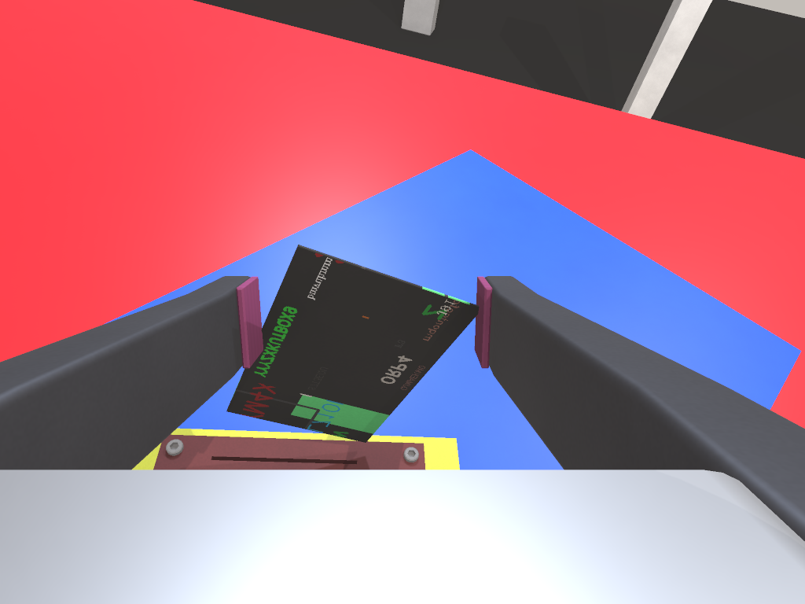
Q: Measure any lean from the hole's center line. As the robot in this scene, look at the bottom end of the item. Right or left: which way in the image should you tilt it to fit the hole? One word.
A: right
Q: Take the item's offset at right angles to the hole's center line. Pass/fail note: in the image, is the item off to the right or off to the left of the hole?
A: Off to the right
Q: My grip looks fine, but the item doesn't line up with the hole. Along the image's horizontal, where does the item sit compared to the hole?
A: To the right of it.
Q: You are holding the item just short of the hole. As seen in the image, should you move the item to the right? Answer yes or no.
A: No
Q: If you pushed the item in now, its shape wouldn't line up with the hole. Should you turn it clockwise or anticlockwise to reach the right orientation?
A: Turn it anticlockwise.
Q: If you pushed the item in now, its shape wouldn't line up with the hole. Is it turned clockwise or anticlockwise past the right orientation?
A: It's turned clockwise past it.
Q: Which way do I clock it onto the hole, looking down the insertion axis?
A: Counterclockwise
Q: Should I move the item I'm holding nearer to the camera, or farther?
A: I should move it nearer.
